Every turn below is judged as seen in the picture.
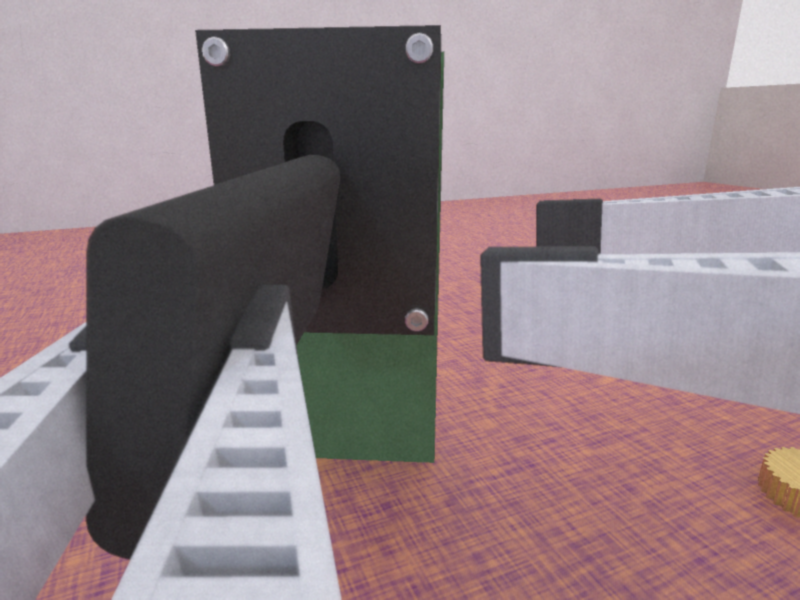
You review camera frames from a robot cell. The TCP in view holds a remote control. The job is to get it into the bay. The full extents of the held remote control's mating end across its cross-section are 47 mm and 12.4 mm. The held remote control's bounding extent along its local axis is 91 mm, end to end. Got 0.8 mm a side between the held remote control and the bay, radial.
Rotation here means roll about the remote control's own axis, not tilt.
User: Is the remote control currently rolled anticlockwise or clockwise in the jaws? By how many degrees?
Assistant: clockwise, 12°

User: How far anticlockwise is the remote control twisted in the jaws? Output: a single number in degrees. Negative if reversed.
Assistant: -12
